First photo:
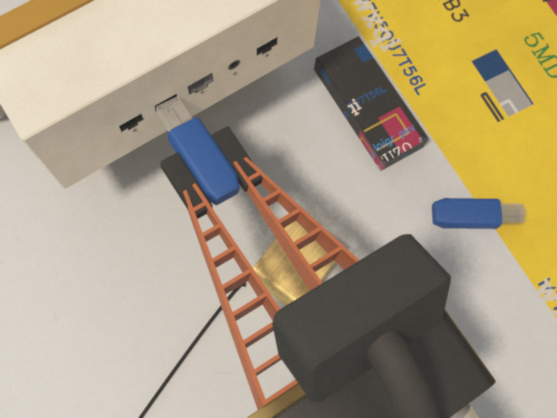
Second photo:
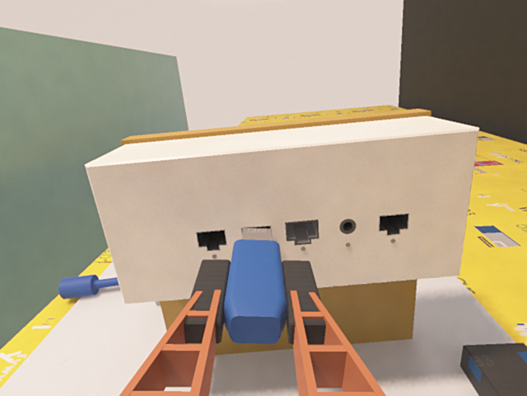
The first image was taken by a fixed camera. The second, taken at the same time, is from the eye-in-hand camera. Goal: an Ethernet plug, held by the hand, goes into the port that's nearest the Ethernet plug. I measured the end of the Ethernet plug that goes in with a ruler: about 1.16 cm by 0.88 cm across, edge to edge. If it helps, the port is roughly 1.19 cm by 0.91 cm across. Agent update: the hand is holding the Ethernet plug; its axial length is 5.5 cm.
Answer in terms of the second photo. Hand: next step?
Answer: Roll the Ethernet plug 7.7° counterclockwise, as seen from its rear end. Then guide it straight in.
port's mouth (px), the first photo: x=166, y=103
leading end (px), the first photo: x=166, y=104
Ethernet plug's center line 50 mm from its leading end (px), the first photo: x=222, y=188
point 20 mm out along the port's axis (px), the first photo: x=187, y=135
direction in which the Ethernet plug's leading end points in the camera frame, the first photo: [-0.54, -0.81, 0.23]
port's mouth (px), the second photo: x=256, y=234
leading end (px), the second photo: x=256, y=235
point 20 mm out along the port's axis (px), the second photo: x=256, y=259
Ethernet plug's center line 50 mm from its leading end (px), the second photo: x=255, y=317
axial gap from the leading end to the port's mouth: 0.7 mm
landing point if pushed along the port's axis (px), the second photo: x=256, y=234
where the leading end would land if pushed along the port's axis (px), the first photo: x=166, y=103
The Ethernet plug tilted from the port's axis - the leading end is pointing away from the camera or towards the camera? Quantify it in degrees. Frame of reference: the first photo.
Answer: away, 0.1°
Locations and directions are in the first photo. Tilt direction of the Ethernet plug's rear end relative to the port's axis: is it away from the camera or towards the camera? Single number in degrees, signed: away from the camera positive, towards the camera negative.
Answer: -0.1
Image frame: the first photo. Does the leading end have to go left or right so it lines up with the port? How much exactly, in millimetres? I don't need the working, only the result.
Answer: right, 0.1 mm
